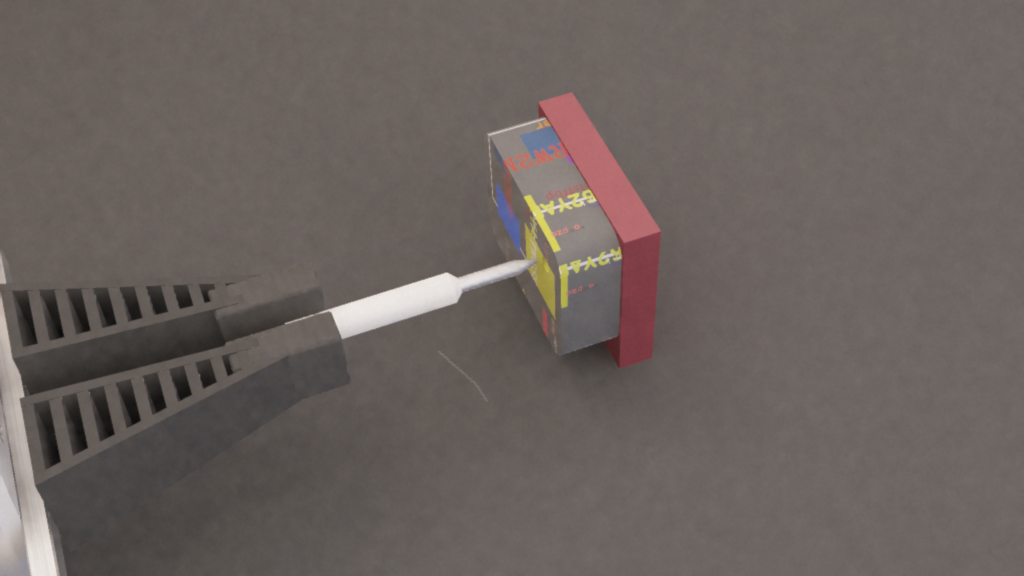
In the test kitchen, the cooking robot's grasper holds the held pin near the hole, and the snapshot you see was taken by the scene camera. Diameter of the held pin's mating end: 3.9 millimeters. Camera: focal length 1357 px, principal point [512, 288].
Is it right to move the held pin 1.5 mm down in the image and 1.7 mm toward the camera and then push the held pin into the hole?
Yes. It's already straight, so go ahead.
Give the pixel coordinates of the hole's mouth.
[545, 264]
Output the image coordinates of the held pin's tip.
[538, 260]
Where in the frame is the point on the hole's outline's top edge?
[543, 256]
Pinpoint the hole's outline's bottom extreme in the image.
[547, 272]
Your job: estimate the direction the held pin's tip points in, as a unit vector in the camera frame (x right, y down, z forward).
[0.93, -0.30, 0.21]
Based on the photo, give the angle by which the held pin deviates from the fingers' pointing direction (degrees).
0
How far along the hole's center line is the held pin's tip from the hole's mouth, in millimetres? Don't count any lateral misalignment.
1.1 mm
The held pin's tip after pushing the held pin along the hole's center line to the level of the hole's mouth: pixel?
[542, 259]
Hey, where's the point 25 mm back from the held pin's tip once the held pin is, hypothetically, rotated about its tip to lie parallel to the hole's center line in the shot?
[448, 288]
